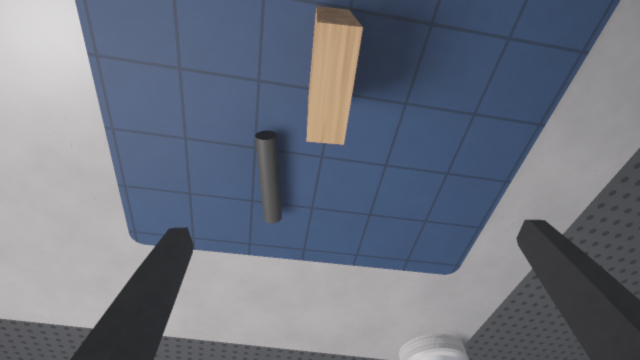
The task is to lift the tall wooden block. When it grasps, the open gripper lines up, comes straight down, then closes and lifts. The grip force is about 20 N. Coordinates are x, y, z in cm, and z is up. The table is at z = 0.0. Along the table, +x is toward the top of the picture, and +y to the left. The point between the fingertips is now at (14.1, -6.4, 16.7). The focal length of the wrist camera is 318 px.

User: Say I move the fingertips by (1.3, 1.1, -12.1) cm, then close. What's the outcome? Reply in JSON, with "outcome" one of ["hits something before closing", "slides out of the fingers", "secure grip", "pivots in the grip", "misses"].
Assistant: {"outcome": "secure grip"}

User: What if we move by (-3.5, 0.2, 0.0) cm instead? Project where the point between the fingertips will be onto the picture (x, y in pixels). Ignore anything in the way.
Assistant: (343, 307)

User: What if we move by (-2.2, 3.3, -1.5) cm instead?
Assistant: (255, 249)

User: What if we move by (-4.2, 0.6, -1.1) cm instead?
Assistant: (331, 293)
